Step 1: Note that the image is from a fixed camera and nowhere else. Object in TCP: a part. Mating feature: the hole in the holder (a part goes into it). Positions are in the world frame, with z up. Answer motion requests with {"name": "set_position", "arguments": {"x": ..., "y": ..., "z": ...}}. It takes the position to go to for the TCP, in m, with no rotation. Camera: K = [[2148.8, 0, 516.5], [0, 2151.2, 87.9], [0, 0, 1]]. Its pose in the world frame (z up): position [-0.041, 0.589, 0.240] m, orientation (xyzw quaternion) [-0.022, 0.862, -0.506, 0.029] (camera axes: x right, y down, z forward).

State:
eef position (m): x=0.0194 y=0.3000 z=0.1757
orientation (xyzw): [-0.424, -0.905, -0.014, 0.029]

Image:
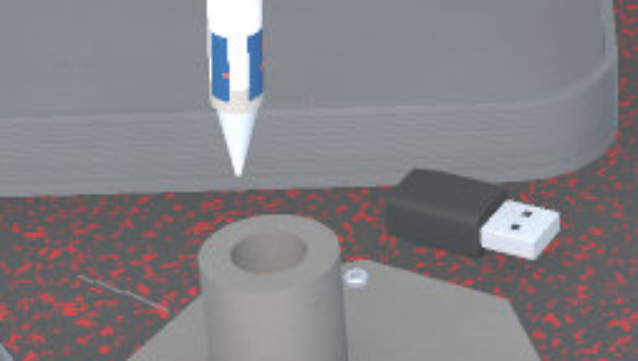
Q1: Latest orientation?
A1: [-0.424, -0.905, -0.014, 0.029]
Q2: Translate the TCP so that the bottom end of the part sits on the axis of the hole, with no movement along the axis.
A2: {"name": "set_position", "arguments": {"x": 0.0169, "y": 0.2941, "z": 0.1757}}
